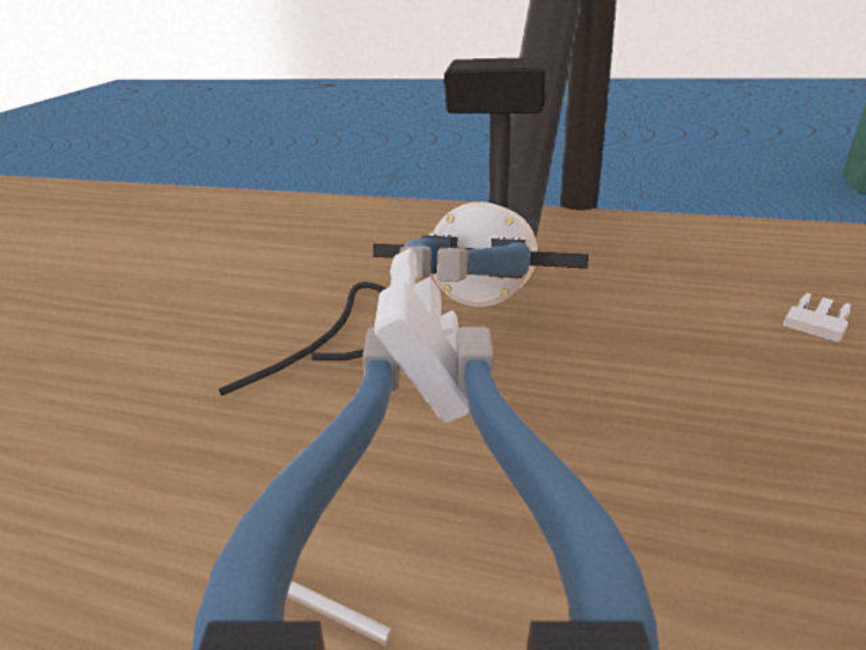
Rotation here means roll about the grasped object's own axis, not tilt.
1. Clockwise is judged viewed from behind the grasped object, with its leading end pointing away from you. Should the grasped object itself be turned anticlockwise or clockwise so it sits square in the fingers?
Clockwise
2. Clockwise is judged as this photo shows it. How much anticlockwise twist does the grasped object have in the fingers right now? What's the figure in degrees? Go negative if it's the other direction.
30
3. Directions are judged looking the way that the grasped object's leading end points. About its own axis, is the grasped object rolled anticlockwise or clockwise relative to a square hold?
Anticlockwise
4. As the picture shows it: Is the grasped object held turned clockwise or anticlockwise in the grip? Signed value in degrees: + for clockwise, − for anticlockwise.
-30
